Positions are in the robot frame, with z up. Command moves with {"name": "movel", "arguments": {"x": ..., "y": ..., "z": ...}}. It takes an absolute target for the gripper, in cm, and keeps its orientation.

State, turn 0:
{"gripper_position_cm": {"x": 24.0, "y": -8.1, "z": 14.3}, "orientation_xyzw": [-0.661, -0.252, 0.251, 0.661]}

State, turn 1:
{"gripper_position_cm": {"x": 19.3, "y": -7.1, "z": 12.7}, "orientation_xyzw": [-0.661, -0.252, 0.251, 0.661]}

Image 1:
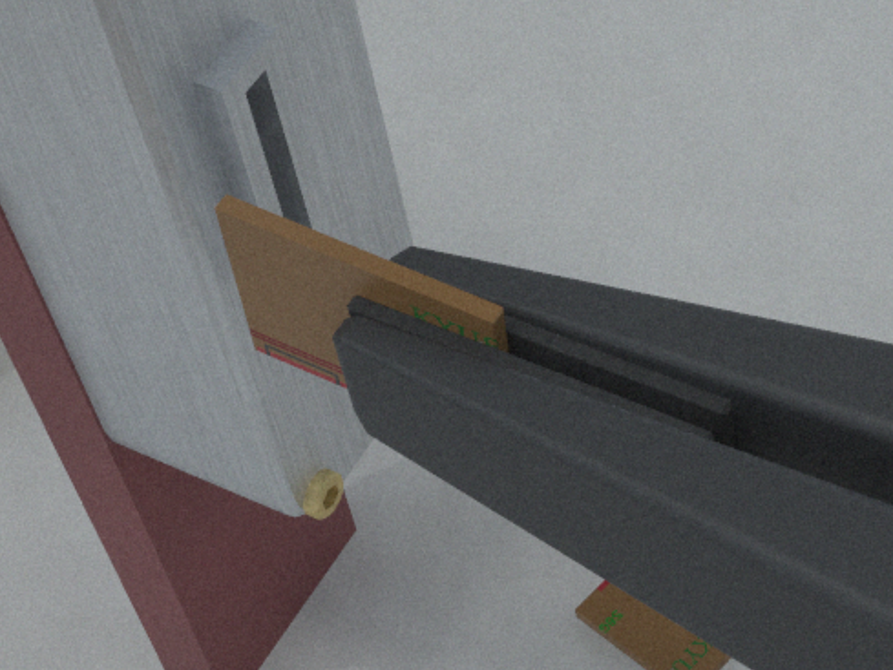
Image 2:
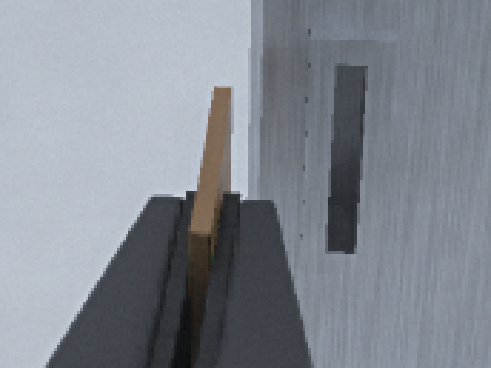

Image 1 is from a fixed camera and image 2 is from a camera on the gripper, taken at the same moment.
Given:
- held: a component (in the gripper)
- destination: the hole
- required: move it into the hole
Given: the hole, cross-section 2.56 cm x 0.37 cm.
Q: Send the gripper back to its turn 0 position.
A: {"name": "movel", "arguments": {"x": 24.0, "y": -8.1, "z": 14.3}}
